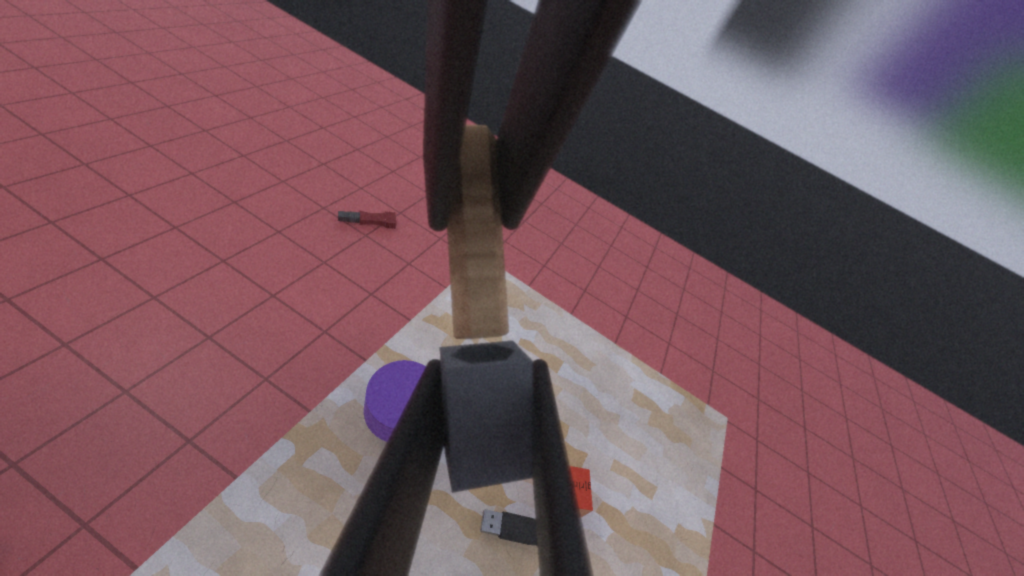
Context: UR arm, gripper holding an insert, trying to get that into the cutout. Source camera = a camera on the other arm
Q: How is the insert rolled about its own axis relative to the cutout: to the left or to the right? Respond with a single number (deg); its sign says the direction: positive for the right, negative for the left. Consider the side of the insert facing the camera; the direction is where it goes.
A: 0
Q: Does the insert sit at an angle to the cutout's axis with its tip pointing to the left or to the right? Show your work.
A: Tip at (482, 336)
30 mm back along its center line: (473, 199)
If it were straight, that would be at (477, 194)
The difference has a component of 4.7 px to the left
At about 4.74 px/mm, that's 4.7 / 4.74 = 1.0 mm
Its rear end leans asin(1.0 / 30) = 2° that way, so its tip points to the right
Final answer: Right
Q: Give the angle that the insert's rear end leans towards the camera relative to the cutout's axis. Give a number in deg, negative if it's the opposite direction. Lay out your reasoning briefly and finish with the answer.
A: If it were straight, the insert would be seen about 75° from end-on
It's seen about 86° from end-on
Its rear end leans 86 - 75 = 11° further from the camera, so its tip points nearer to the camera
Final answer: -11
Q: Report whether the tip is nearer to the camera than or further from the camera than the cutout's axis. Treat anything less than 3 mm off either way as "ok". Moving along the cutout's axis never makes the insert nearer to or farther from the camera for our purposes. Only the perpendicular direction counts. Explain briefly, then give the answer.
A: Tip at (482, 336), cutout at (483, 353)
Gap along the axis ≈ 3.1 mm
Pushed straight in, it lands at (482, 350)
Its miss has a component of 2.7 px further from the camera
Scale that way ≈ 1.4 px/mm
Offset = 2.7 / 1.4 = 1.9 mm
Final answer: ok
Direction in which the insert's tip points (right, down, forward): [0.07, 1.00, -0.05]
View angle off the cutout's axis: 73°
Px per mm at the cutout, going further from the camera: 1.4
